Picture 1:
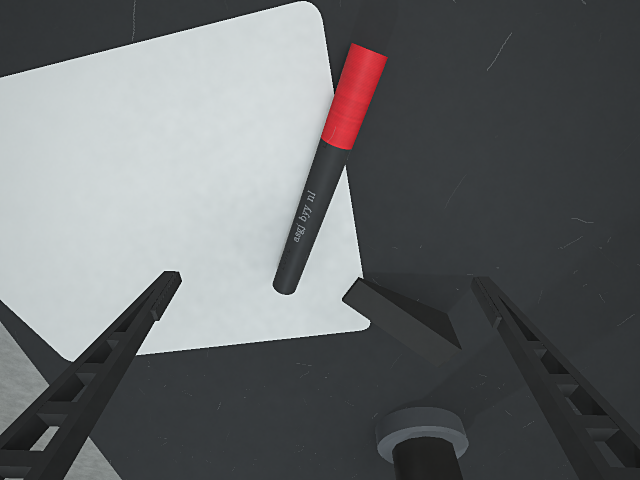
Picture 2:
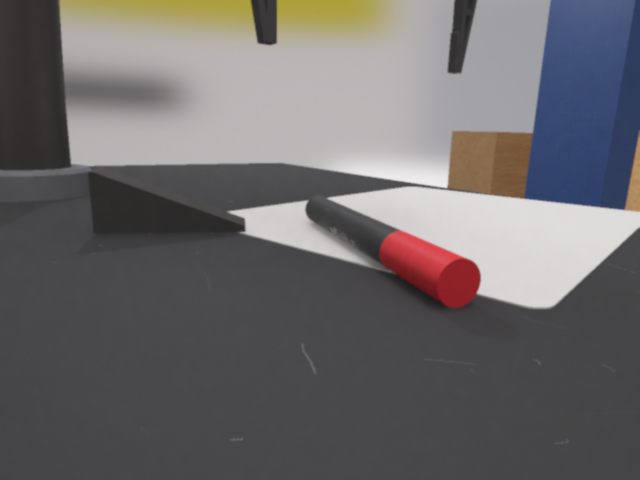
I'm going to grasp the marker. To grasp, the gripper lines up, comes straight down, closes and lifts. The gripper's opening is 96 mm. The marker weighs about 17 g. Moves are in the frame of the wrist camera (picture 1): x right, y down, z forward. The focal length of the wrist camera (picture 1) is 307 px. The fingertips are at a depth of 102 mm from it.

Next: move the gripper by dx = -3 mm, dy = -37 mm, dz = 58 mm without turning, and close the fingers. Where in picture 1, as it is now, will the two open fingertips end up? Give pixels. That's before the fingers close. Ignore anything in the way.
(225, 192) and (409, 195)

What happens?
It slips out of the fingers as they lift.

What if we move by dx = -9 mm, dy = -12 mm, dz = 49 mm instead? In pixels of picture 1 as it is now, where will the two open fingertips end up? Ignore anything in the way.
(208, 240) and (404, 243)

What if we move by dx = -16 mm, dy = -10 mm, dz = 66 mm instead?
(206, 244) and (382, 247)

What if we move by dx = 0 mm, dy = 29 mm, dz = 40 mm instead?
(219, 328) and (428, 333)

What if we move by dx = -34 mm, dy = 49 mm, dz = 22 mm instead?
(122, 390) and (358, 396)

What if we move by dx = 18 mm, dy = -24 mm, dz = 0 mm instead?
(235, 205) and (527, 209)

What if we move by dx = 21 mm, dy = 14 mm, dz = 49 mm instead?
(269, 293) and (465, 296)

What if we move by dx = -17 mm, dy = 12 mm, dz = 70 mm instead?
(206, 282) and (377, 285)

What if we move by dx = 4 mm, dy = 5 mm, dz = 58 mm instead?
(239, 271) and (423, 274)
